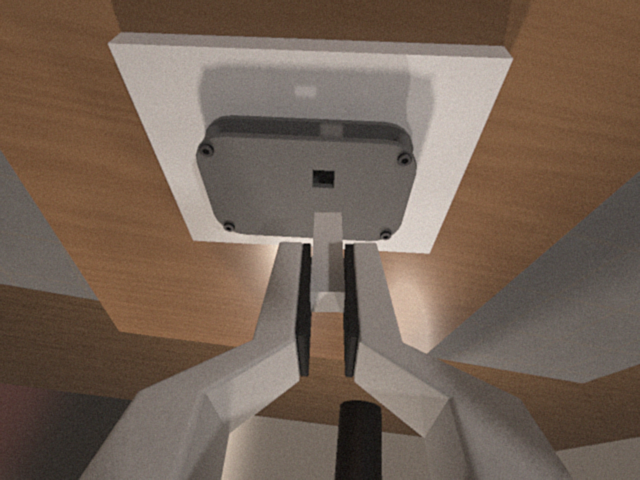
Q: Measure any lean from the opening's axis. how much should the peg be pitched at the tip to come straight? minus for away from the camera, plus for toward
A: +7°
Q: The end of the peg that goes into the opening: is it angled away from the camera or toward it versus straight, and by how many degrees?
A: Away from the camera, 7°
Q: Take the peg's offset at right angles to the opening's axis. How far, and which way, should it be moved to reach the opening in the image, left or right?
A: 2.5 mm left
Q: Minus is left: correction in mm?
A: -2.5 mm
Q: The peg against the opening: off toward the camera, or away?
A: toward the camera
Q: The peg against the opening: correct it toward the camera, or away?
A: away
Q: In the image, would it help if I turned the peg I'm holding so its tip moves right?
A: Yes
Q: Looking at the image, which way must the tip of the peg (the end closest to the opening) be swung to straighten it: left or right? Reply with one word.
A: right
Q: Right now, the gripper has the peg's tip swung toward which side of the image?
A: Left
